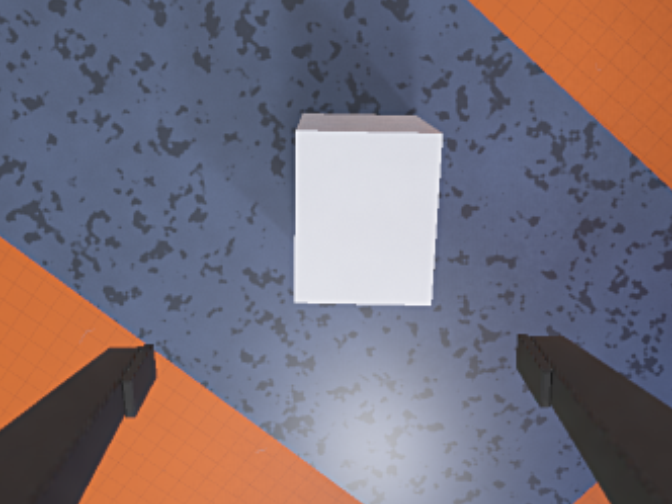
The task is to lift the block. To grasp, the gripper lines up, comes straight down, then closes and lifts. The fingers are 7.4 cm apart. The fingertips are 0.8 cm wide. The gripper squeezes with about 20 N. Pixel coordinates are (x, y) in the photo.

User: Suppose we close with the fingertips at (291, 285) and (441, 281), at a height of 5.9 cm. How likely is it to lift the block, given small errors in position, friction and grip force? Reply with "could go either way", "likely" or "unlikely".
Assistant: could go either way
